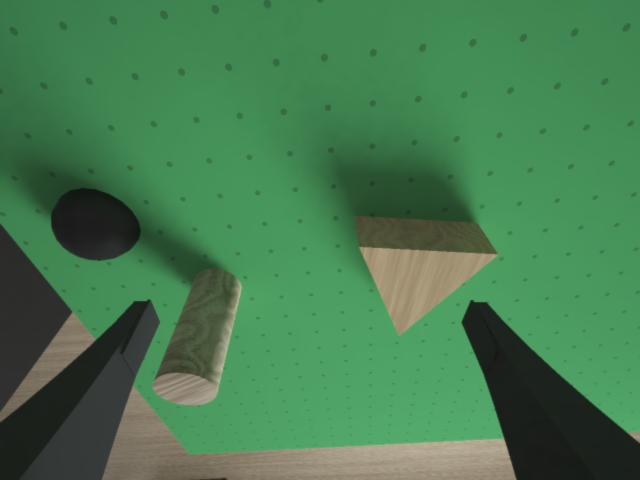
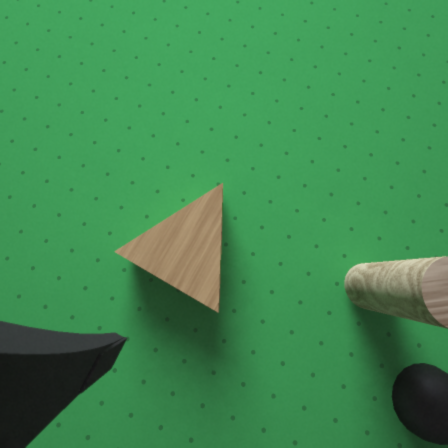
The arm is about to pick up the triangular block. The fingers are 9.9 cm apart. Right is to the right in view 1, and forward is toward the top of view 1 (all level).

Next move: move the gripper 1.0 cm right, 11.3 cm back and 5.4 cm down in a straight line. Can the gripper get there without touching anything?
No.
